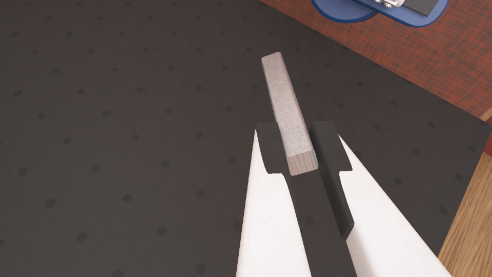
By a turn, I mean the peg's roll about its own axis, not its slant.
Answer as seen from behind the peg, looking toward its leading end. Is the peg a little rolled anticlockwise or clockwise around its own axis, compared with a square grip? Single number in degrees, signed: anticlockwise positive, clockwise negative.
22.0

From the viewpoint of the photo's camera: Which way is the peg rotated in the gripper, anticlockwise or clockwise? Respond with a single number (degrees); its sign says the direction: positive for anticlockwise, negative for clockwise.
22.0
